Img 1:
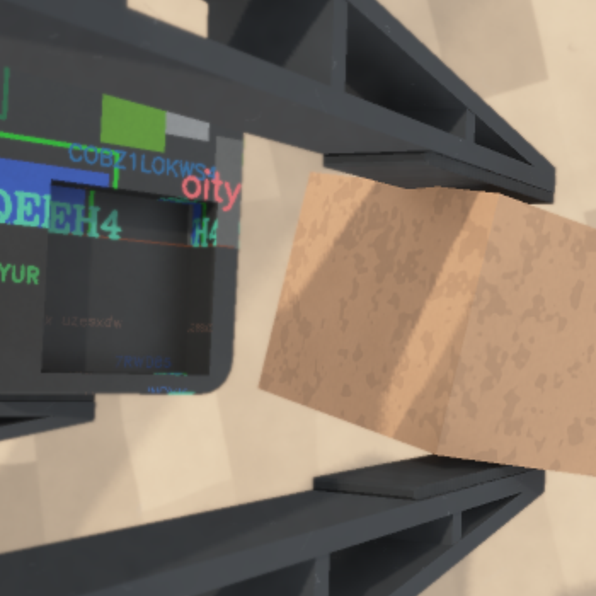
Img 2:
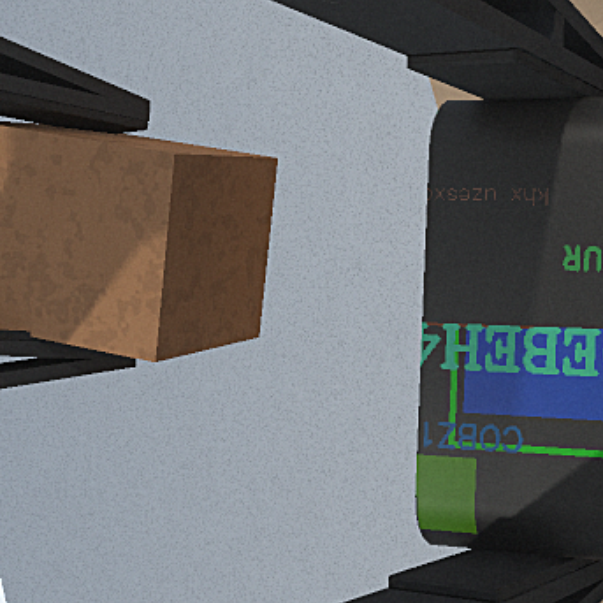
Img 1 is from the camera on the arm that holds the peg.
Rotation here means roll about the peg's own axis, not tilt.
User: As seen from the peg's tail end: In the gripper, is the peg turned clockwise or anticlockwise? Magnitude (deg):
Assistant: clockwise, 9 degrees
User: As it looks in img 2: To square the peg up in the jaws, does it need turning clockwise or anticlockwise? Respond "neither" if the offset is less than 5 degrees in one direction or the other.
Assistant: clockwise
